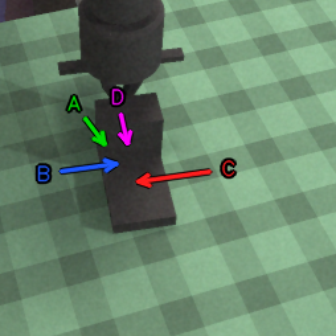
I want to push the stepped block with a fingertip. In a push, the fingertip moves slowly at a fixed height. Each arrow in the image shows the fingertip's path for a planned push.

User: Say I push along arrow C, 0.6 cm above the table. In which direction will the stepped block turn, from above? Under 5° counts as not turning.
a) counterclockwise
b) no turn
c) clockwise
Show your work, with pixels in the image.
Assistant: The push goes from (209, 171) to (138, 181).
In the image, it goes mostly left.
The center of mass is at (131, 151). Projected to the push's height, it's at (130, 163).
The push's line passes below the center of mass.
Pushing left, below the center of mass, turns it clockwise.
Answer: c
